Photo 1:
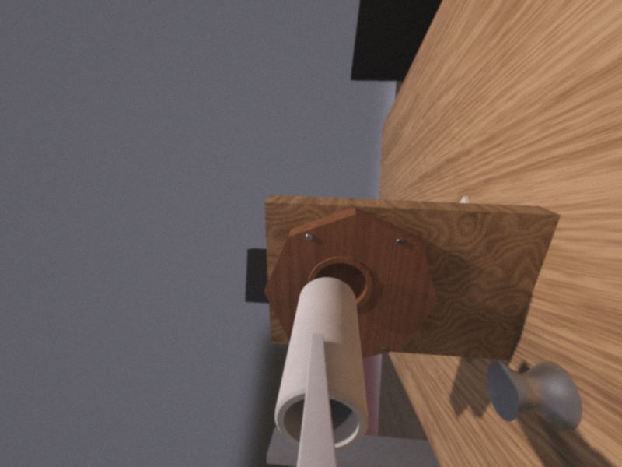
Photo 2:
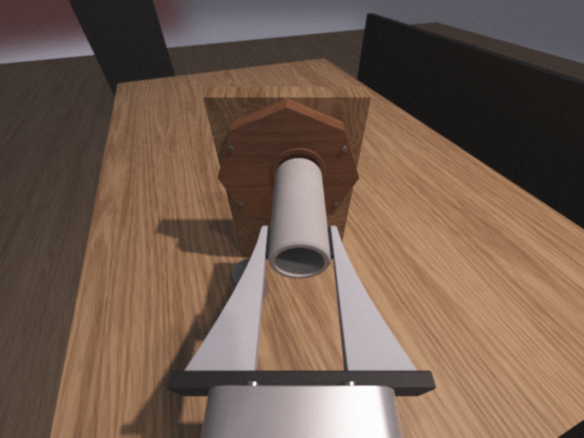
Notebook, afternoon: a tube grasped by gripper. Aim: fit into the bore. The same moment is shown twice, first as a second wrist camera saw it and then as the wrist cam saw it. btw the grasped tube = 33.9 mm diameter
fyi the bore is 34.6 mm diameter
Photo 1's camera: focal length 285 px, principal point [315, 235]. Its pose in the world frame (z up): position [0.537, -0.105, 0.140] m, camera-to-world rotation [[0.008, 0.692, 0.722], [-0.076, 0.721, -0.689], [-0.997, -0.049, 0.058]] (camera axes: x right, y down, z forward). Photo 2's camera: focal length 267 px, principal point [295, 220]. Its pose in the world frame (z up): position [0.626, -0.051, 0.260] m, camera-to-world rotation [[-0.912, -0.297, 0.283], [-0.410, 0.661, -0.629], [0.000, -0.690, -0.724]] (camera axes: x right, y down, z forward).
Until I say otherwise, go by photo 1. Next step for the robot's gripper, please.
Move the tube 7.7 mm right. Then guide it straight in.

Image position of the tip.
[327, 302]

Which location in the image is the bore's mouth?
[340, 286]

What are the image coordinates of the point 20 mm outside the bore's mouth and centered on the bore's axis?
[340, 304]

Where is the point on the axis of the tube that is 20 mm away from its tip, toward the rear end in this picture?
[326, 324]

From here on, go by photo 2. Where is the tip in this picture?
[298, 178]

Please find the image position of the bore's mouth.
[298, 172]

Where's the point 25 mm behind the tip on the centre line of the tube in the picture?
[298, 201]

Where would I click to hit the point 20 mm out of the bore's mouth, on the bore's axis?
[298, 188]

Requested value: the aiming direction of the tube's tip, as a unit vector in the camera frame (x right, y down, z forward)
[0.00, -0.72, 0.69]

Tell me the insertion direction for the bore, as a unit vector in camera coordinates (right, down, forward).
[0.00, -0.72, 0.69]

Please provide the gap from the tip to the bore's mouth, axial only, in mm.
17.7

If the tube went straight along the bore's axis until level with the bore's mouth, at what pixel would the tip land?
[298, 164]

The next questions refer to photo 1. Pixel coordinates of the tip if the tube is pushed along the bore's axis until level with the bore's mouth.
[328, 286]

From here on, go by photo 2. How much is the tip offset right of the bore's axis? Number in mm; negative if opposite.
-0.2

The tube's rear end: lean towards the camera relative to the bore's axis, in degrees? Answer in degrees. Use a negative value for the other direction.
0
